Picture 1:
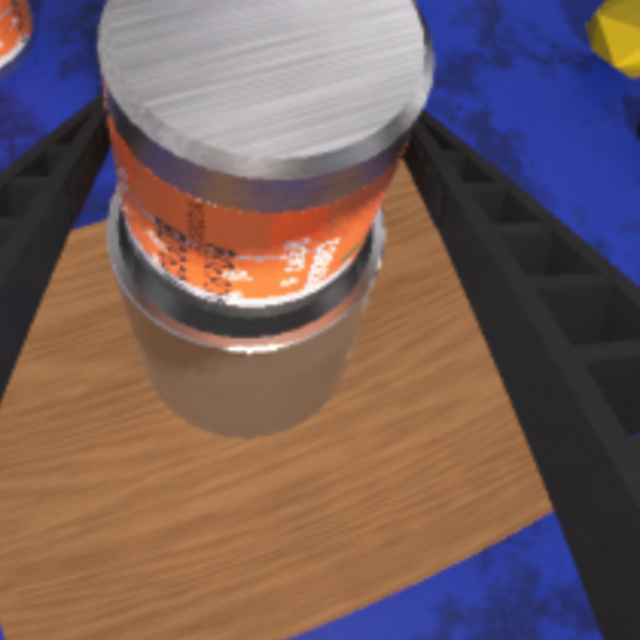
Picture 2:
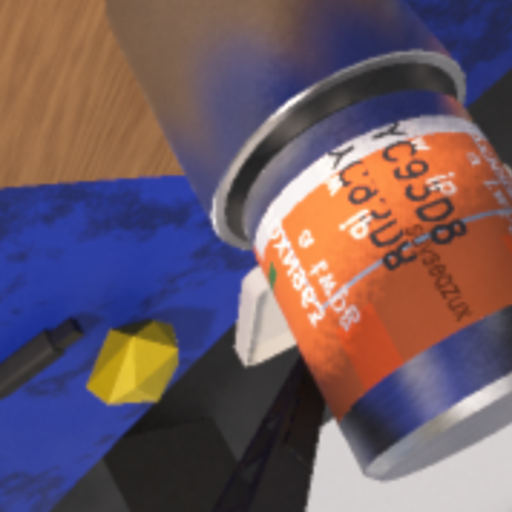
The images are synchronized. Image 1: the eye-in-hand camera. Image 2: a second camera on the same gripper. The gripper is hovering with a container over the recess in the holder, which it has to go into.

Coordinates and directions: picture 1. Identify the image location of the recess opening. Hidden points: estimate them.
[245, 219]
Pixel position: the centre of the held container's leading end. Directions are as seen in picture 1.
[245, 206]
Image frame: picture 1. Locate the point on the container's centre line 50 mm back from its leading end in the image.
[266, 46]
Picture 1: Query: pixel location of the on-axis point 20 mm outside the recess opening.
[246, 162]
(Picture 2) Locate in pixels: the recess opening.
[346, 161]
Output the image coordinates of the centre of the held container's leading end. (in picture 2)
[355, 172]
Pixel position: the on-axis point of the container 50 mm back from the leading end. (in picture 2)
[482, 393]
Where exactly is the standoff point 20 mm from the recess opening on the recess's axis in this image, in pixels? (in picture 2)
[400, 240]
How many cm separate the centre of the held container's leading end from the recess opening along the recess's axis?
0.25 cm
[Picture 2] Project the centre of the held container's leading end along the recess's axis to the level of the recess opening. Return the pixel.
[349, 162]
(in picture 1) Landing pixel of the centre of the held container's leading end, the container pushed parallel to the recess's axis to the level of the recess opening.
[245, 213]
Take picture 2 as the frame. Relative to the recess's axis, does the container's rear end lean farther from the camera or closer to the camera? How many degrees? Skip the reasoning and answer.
closer, 4.0 degrees
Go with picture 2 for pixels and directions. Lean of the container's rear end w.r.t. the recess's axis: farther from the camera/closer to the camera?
closer
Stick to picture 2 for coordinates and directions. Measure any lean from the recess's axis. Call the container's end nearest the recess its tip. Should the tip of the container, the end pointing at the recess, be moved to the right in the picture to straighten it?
No
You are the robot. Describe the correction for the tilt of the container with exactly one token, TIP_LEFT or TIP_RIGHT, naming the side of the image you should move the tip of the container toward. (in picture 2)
TIP_LEFT
